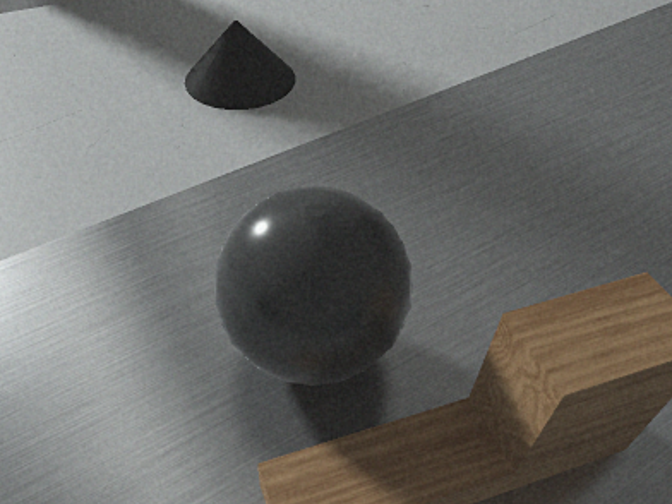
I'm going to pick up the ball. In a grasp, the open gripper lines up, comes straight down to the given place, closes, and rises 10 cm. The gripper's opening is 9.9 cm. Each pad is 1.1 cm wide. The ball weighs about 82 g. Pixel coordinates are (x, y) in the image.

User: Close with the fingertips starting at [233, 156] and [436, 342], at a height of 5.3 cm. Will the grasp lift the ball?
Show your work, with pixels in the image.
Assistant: Way in: clear.
The fingers overlap it by 1.1 cm from their tips.
They meet a corner or a slope.
That's too steep for friction to hold.
Answer: No.
